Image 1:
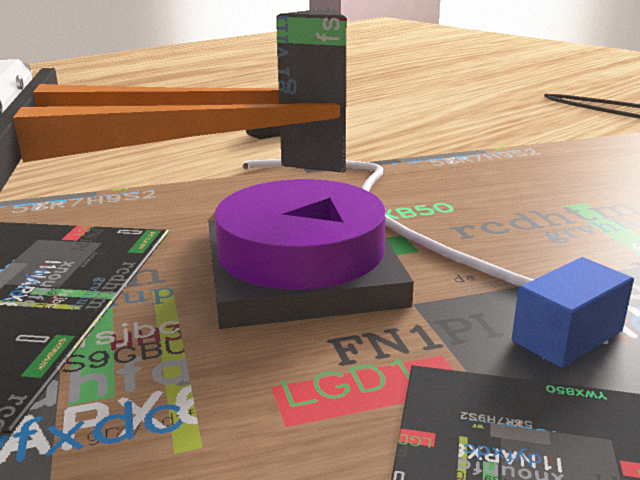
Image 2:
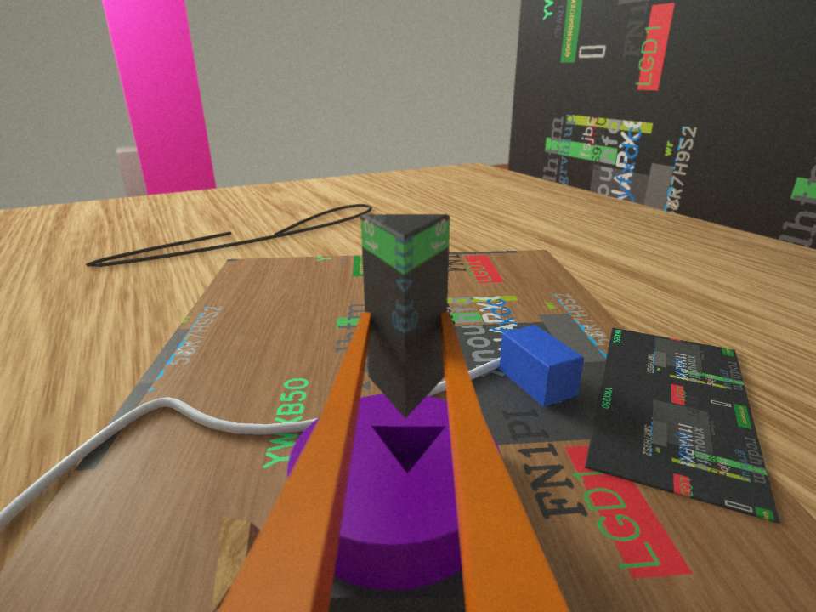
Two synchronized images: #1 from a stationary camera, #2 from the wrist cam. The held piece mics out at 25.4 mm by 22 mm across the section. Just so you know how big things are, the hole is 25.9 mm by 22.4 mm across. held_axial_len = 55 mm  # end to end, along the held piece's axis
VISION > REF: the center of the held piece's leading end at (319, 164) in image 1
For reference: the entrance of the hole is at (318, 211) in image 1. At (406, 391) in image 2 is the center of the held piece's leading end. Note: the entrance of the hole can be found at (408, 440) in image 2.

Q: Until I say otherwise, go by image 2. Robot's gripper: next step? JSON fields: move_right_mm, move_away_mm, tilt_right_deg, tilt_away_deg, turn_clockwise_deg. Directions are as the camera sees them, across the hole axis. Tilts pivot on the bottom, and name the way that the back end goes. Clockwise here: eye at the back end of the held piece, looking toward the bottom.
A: {"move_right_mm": 0.5, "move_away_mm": -0.9, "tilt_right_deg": 0, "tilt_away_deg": 0, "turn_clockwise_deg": 0}
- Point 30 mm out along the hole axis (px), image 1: (317, 137)
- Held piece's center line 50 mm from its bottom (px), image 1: (317, 27)
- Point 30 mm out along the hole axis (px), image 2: (407, 363)
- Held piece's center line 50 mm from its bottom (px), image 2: (404, 239)
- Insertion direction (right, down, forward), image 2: [0.00, 0.90, 0.43]
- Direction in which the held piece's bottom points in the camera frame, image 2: [0.00, 0.90, 0.43]
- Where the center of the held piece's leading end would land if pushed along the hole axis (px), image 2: (406, 439)
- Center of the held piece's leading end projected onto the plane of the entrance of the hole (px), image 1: (320, 210)
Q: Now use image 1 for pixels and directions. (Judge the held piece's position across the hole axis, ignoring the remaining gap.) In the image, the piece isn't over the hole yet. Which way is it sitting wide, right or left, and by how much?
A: Right, 0.7 mm
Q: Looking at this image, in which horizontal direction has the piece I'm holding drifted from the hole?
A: To the right.
